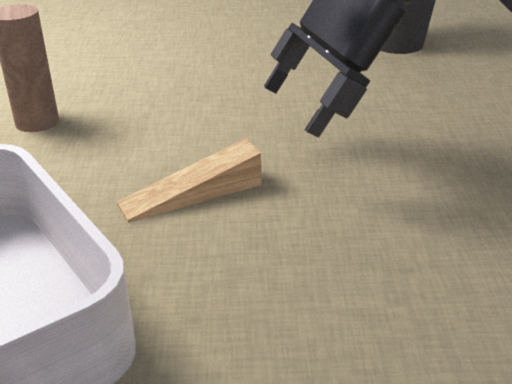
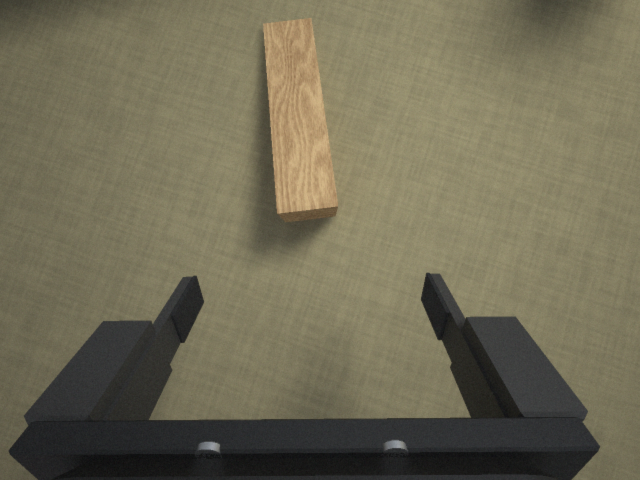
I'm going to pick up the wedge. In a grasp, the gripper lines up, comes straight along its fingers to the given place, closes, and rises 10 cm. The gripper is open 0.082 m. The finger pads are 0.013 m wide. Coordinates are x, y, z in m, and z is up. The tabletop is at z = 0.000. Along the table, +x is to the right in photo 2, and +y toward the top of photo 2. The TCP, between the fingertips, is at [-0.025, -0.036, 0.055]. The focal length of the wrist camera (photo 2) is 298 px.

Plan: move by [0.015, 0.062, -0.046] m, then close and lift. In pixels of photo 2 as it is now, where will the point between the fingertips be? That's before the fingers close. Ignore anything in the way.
[343, 163]

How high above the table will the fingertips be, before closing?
0.009 m

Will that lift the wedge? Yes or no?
Yes

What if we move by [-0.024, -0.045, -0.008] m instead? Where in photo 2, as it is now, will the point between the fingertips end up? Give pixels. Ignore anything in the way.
[250, 403]

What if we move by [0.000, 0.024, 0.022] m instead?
[309, 214]
